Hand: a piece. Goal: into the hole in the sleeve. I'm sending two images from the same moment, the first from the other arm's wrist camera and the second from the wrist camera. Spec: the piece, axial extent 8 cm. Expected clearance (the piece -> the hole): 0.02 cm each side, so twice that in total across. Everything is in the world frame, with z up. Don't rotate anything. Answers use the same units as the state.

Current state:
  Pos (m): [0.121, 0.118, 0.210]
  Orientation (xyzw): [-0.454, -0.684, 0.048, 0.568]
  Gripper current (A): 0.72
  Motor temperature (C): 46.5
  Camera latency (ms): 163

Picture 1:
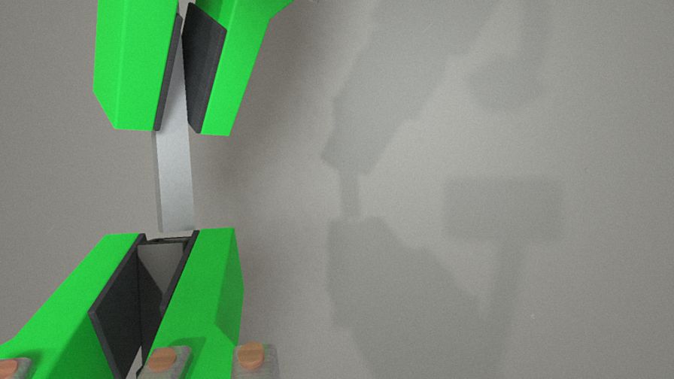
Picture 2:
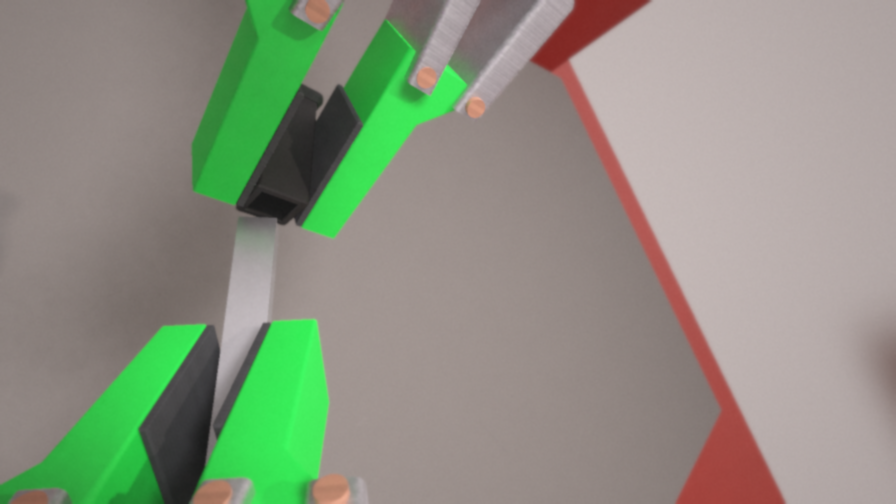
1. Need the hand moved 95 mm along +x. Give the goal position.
[0.216, 0.118, 0.210]
